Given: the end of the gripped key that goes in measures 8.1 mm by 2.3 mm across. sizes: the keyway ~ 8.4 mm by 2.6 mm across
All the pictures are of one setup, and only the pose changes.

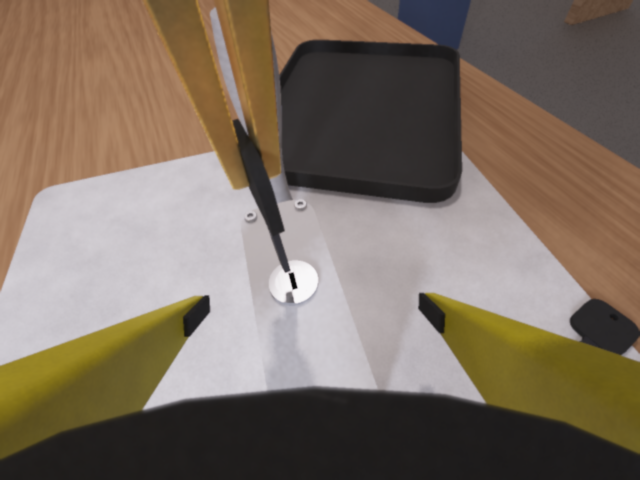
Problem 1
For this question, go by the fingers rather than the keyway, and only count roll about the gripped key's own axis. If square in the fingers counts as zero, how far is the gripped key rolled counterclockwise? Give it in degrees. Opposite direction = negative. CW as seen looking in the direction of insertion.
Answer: 0

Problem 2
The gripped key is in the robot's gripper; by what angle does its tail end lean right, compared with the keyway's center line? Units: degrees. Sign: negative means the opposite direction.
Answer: -2

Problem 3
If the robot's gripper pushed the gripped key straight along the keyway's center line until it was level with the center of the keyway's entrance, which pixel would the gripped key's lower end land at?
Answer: (289, 282)

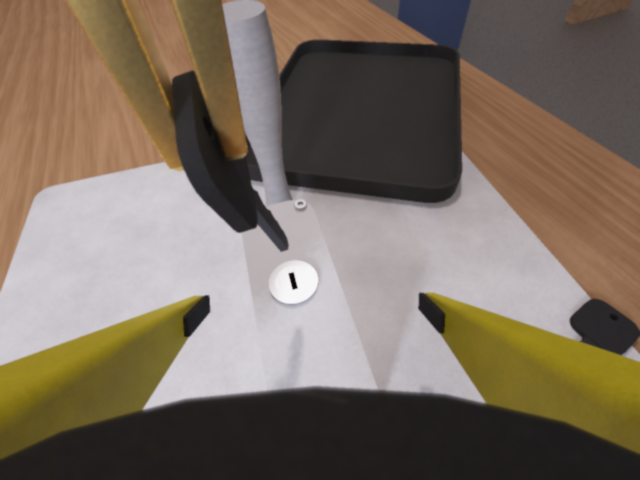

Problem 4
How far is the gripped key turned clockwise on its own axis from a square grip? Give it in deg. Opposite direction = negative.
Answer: +2

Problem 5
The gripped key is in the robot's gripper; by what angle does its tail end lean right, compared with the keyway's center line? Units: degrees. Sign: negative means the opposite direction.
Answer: -11

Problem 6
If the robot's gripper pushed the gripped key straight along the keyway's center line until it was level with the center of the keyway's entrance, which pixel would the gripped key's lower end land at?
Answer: (295, 288)

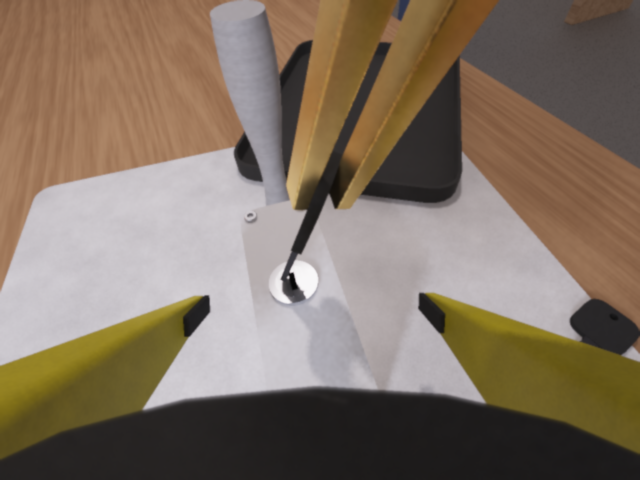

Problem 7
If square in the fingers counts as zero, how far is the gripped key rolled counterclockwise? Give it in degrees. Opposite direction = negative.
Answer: -30

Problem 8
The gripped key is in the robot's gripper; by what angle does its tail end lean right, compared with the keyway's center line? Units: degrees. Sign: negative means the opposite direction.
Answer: +18

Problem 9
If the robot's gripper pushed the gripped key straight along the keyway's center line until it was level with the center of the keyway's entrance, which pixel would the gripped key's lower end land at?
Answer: (285, 278)

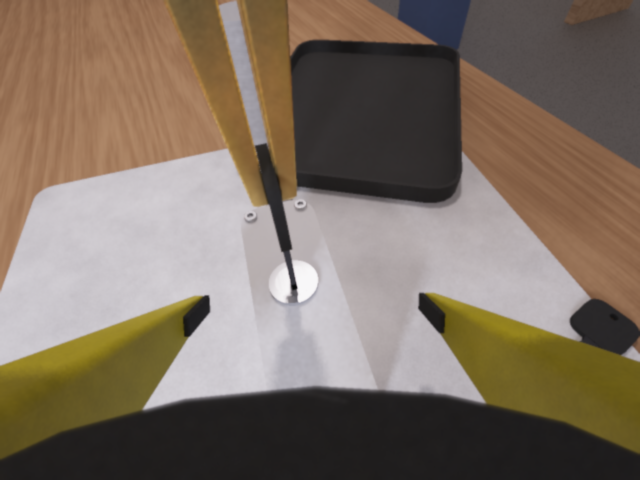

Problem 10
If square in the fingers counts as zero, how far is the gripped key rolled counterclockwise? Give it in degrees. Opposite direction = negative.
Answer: -1

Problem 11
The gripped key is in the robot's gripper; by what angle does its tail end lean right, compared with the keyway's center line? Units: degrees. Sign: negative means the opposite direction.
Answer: 0

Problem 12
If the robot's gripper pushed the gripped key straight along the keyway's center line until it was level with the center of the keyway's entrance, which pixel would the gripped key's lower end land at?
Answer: (293, 280)

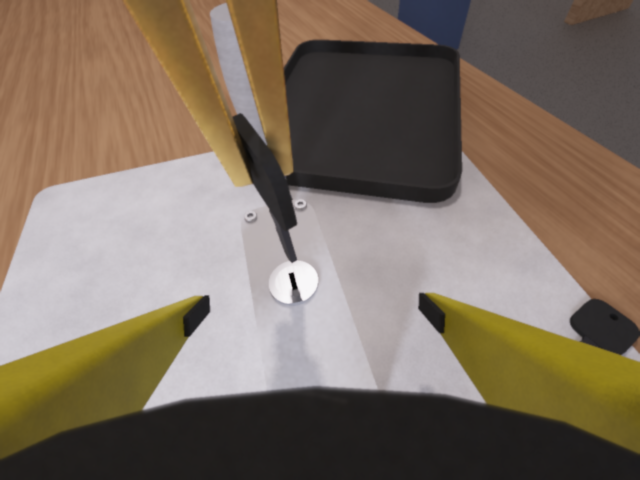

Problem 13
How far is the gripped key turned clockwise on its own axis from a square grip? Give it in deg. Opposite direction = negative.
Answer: -16

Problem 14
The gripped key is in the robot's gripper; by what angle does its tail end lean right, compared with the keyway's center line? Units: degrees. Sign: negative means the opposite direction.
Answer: -3

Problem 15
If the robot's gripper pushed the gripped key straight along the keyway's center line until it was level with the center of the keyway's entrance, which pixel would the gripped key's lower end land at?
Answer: (294, 275)

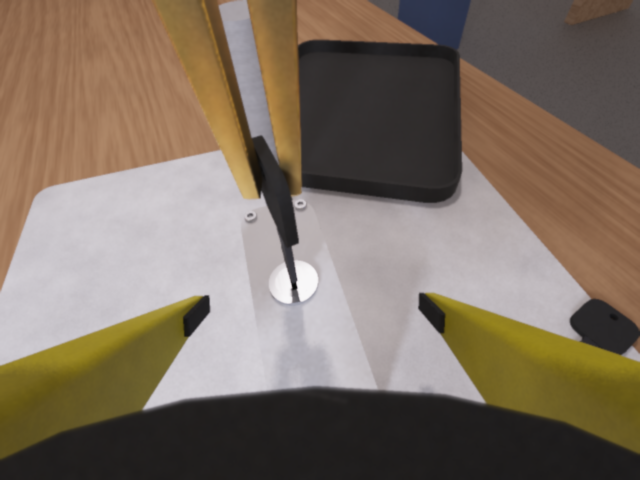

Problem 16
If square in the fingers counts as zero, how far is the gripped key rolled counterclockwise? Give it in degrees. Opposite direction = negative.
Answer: +20

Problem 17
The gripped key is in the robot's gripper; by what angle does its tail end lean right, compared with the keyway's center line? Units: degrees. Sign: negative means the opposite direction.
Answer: 0

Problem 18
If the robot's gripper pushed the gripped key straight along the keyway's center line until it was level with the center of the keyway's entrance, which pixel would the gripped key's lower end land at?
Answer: (294, 284)

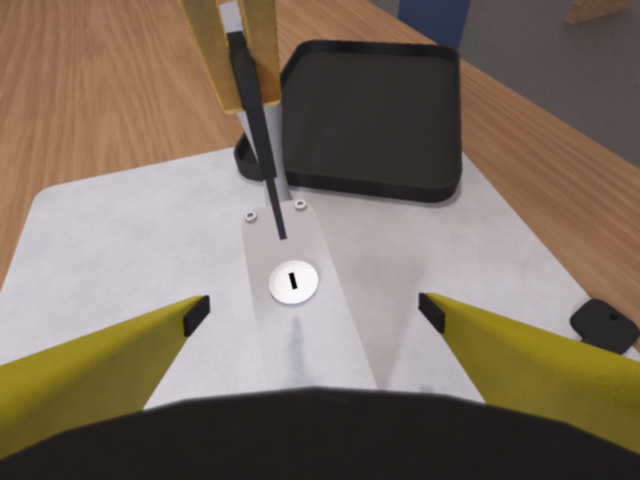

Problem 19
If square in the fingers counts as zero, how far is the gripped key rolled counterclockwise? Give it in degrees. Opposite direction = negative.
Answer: 0

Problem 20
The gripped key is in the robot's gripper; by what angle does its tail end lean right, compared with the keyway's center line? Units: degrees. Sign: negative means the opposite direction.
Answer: 0

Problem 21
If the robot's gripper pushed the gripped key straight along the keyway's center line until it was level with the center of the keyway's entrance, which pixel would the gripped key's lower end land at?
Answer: (293, 280)
